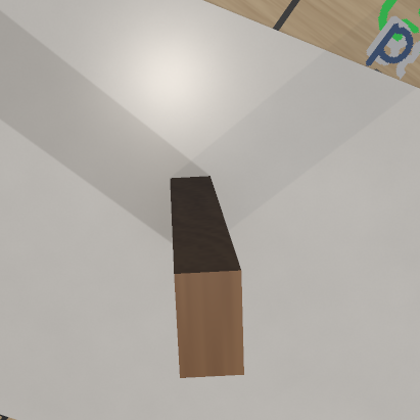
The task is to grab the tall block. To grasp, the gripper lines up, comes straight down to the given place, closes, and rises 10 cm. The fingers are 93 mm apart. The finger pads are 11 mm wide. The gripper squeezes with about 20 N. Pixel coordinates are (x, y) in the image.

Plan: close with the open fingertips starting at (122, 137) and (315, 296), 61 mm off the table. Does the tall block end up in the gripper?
No.
